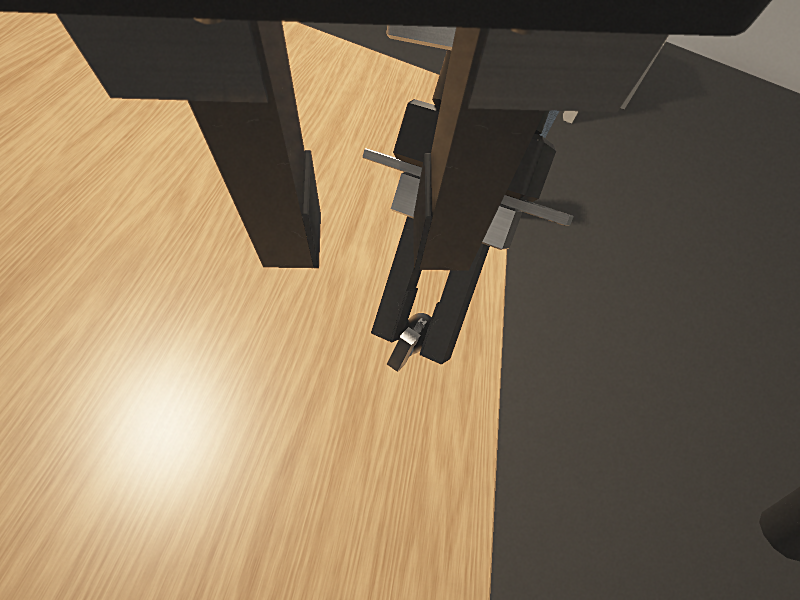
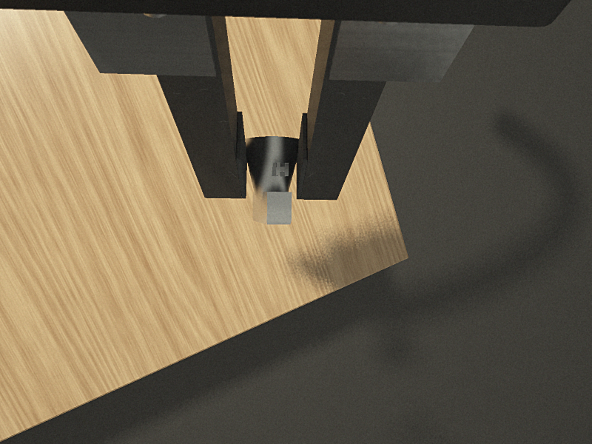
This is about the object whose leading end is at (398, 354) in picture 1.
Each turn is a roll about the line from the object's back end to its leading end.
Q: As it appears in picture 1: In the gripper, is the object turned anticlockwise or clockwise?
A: Clockwise
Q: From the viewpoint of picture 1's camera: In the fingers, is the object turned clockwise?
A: Yes
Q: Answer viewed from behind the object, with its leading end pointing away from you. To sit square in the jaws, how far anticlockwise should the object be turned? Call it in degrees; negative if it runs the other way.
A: -13
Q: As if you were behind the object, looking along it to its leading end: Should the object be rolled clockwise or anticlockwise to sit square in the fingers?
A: Clockwise
